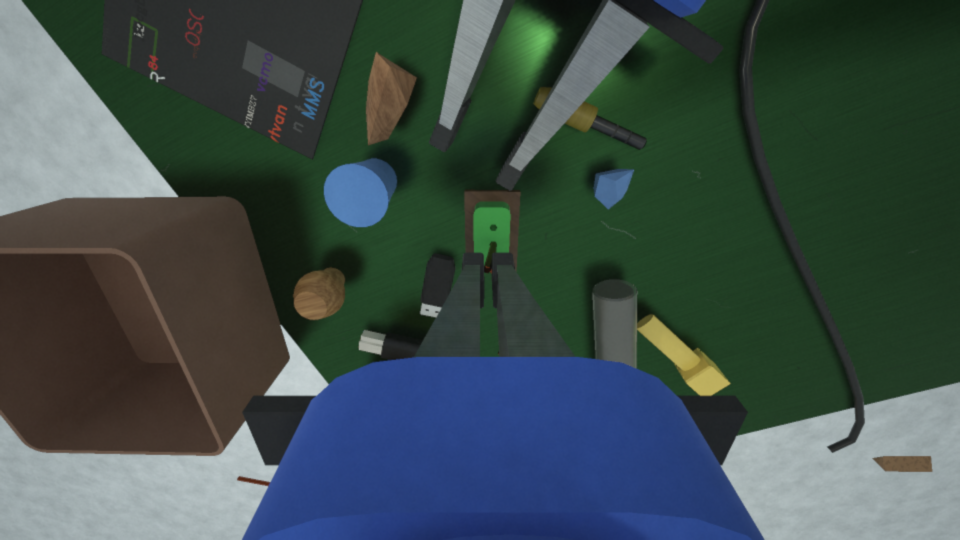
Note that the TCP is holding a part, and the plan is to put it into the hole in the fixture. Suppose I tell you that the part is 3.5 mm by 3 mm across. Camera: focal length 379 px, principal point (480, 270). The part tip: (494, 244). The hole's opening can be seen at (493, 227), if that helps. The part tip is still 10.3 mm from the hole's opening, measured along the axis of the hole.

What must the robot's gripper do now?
Swing the part's back end 5° right and 5° to the far side, pivoting on its tip. Roll it 8° counterclockwise, as seen from its back end. Shift the part 5 mm to the near side. Then push it straight in.
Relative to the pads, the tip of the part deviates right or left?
Right
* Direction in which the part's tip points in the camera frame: [0.12, -0.37, 0.92]
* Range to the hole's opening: 20.4 cm
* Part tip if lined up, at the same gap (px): (493, 234)
